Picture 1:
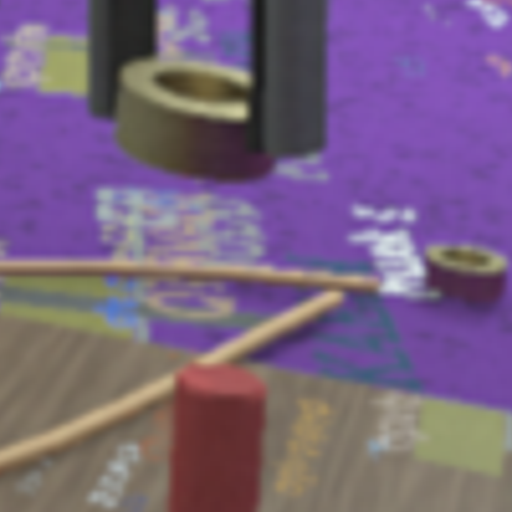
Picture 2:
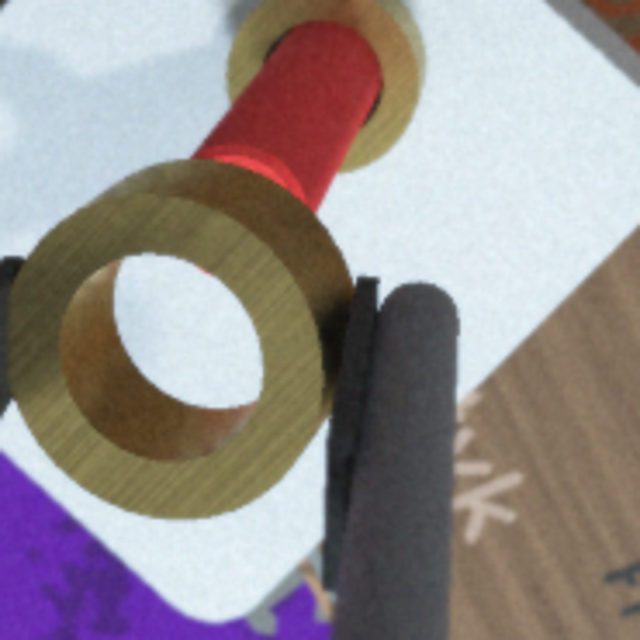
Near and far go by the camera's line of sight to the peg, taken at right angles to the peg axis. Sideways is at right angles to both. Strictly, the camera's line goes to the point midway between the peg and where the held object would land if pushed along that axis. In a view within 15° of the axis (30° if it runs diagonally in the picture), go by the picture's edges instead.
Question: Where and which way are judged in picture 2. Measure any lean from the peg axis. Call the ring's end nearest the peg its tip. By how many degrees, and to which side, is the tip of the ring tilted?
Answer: 7° to the right
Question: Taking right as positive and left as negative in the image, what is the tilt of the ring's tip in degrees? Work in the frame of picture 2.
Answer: 7°
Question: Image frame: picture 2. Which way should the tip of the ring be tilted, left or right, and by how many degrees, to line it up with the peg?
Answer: Left, 7 degrees
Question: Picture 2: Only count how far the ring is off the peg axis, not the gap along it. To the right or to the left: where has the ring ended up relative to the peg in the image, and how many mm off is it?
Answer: To the right, 2.2 mm
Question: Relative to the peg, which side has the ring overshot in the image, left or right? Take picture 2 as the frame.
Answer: Right
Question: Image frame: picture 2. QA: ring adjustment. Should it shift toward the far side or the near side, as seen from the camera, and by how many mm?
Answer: Far side, 5.4 mm
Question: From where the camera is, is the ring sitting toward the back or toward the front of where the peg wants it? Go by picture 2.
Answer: front
